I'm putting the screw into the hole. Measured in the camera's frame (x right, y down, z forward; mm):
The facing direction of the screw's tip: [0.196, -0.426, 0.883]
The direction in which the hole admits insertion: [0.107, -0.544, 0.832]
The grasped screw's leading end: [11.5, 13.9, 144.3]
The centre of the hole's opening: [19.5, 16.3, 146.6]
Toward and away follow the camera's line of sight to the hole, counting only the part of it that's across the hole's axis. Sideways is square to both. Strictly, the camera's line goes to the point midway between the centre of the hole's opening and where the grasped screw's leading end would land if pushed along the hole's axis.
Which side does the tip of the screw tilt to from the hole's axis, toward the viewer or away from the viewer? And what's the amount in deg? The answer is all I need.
Away, 8 degrees
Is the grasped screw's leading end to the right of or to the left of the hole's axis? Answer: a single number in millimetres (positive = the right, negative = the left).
-8
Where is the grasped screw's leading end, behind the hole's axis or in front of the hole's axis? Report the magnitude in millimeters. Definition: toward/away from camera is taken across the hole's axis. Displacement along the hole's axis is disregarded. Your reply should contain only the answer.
In front, 4 mm
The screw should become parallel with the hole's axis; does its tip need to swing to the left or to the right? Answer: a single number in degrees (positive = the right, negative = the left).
-5
